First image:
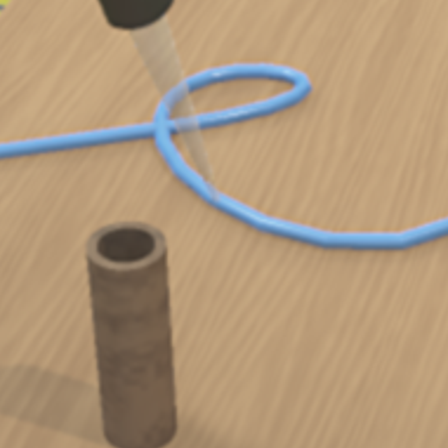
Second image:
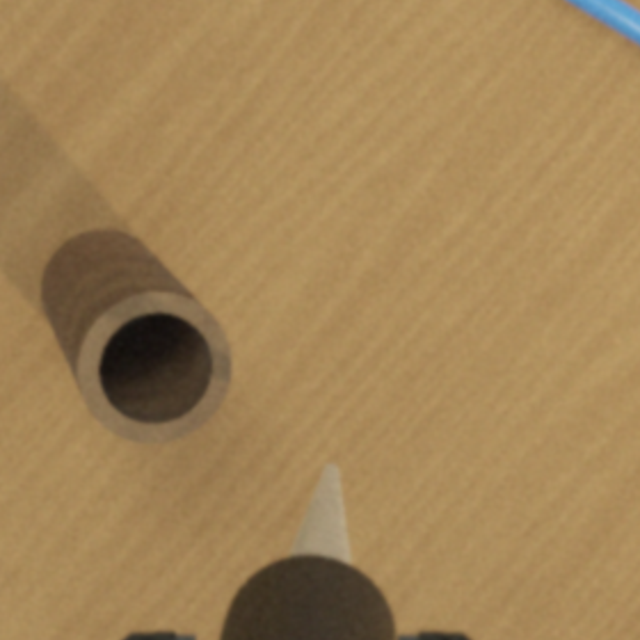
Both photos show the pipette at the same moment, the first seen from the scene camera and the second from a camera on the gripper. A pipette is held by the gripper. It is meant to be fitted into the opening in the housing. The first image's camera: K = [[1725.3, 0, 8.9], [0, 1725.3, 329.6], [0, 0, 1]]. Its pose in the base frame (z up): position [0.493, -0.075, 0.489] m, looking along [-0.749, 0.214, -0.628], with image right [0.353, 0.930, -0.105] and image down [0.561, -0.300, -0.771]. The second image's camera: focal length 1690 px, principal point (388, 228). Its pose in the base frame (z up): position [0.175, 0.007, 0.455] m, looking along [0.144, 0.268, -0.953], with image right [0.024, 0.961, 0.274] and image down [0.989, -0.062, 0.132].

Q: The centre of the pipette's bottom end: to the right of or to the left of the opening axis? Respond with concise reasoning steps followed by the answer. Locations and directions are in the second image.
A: Leading end at (331, 470), opening at (156, 368)
Gap along the axis ≈ 12.3 mm
Pushed straight in, it lands at (305, 441)
Its miss has a component of 148.1 px right
Scale that way ≈ 8.73 px/mm
Offset = 148.1 / 8.73 = 17.0 mm
Final answer: right

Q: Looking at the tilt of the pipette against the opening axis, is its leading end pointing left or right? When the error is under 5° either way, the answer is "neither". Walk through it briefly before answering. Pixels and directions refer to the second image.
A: Leading end at (331, 470)
30 mm back along its center line: (319, 558)
If it were straight, that would be at (410, 559)
The difference has a component of 87.8 px left
At about 10.67 px/mm, that's 87.8 / 10.67 = 8.2 mm
Its tail end leans asin(8.2 / 30) = 16° that way, so its leading end points right
Final answer: right

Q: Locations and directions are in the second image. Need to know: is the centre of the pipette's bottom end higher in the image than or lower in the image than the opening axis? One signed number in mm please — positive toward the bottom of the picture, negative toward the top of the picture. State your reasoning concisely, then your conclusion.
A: Leading end at (331, 470), opening at (156, 368)
Gap along the axis ≈ 12.3 mm
Pushed straight in, it lands at (305, 441)
Its miss has a component of 83.2 px toward the bottom of the picture
Scale that way ≈ 8.61 px/mm
Offset = 83.2 / 8.61 = 9.7 mm
Final answer: 9.7
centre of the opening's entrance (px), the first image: (126, 245)
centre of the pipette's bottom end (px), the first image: (216, 199)
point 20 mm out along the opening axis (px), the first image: (119, 166)
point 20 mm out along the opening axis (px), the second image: (184, 410)
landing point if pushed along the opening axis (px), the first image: (218, 247)
